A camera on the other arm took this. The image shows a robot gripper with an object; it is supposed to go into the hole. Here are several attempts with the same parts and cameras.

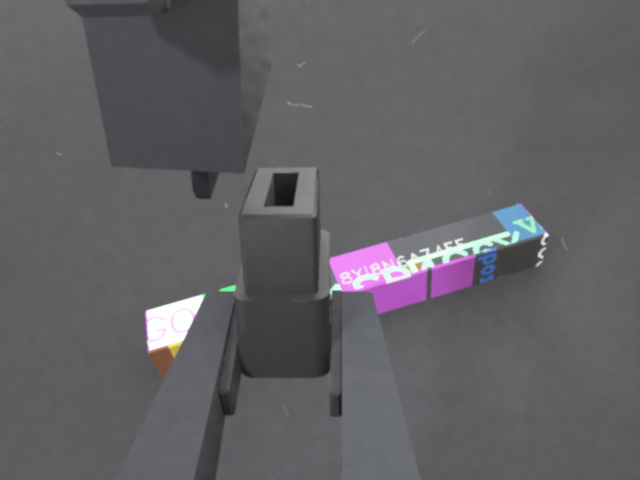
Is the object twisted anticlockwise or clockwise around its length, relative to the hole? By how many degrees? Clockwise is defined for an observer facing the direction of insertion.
0.0 degrees

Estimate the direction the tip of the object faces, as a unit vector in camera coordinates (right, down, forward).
[-0.05, 0.80, 0.60]

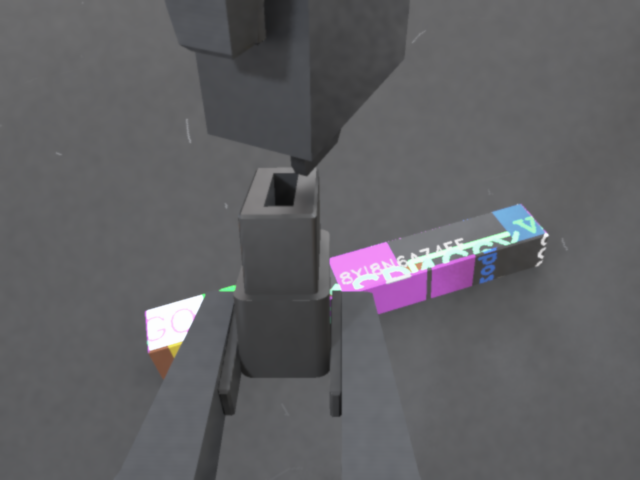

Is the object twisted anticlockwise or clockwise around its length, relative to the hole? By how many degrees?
25.2 degrees clockwise

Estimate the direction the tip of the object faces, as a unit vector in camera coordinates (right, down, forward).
[0.00, 0.76, 0.65]

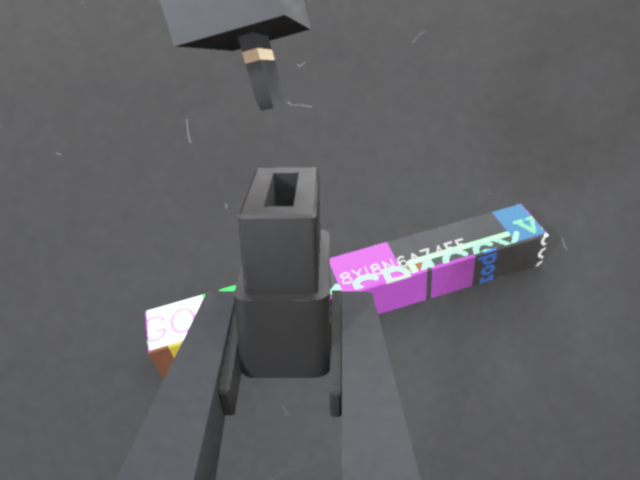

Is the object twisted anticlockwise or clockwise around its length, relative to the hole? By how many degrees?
2.7 degrees clockwise

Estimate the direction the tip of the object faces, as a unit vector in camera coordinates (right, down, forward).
[0.25, 0.93, 0.27]

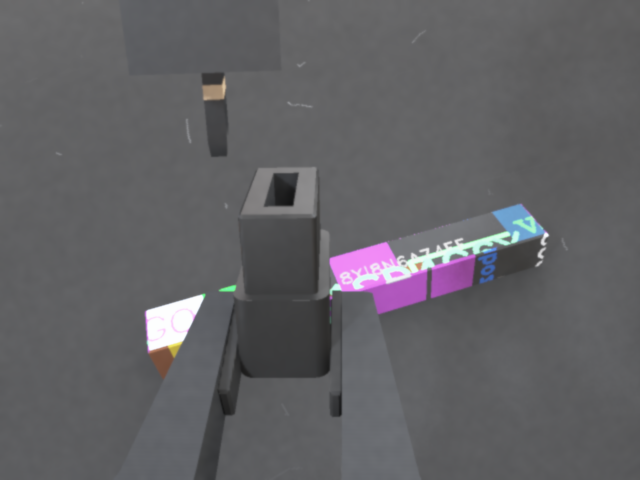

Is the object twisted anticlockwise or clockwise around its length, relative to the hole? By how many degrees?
9.0 degrees anticlockwise

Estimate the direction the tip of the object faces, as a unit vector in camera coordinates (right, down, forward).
[0.02, 0.93, 0.36]

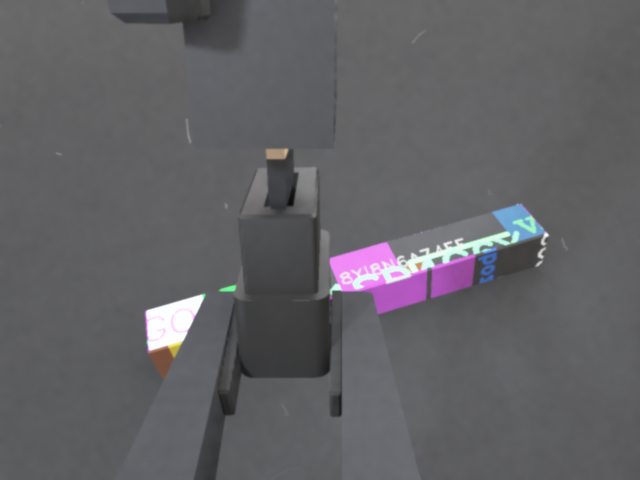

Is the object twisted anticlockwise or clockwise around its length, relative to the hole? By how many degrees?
1.2 degrees clockwise

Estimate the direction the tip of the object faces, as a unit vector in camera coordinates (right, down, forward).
[0.01, 0.92, 0.39]

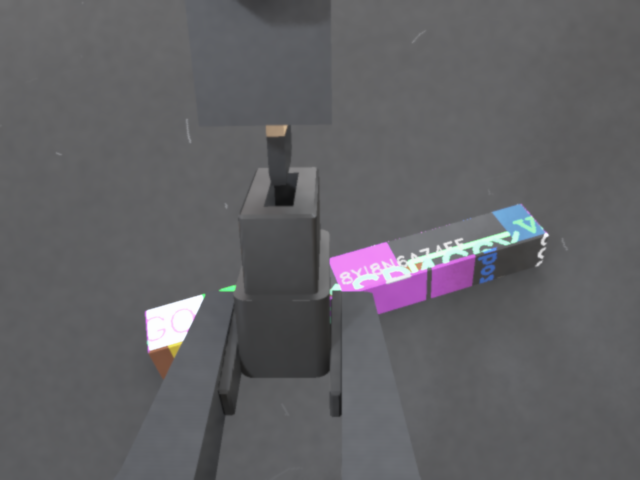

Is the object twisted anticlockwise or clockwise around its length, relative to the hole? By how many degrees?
0.0 degrees

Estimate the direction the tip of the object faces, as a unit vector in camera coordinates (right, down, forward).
[0.02, 0.91, 0.42]

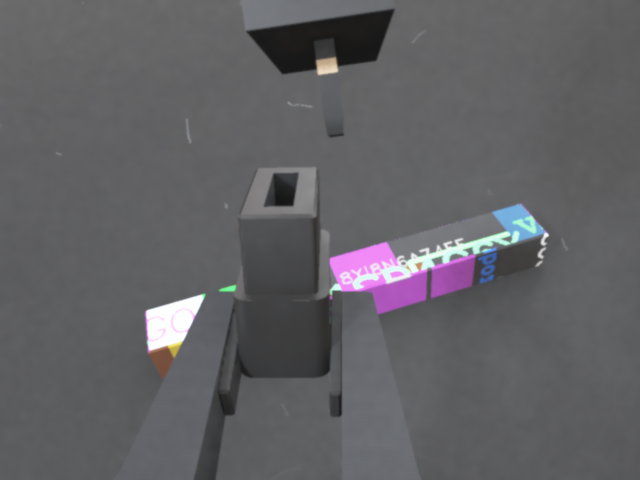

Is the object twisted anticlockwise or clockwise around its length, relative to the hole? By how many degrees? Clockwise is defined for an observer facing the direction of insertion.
0.4 degrees clockwise

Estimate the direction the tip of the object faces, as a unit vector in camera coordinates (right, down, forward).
[0.13, 0.98, 0.15]

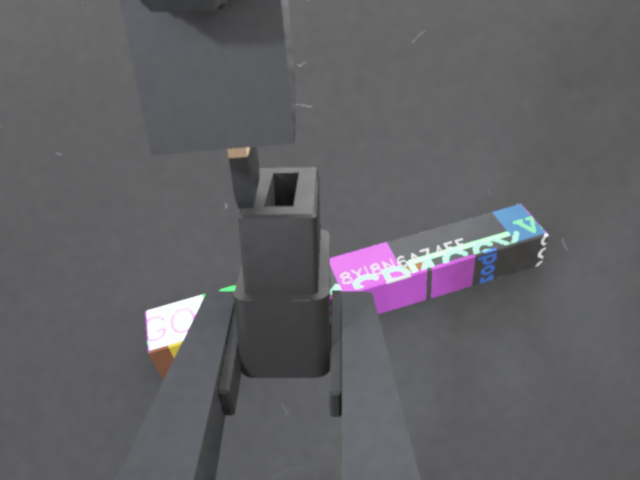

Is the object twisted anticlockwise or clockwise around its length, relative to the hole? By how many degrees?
2.9 degrees anticlockwise

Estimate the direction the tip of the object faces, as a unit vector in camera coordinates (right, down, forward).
[0.08, 0.90, 0.42]
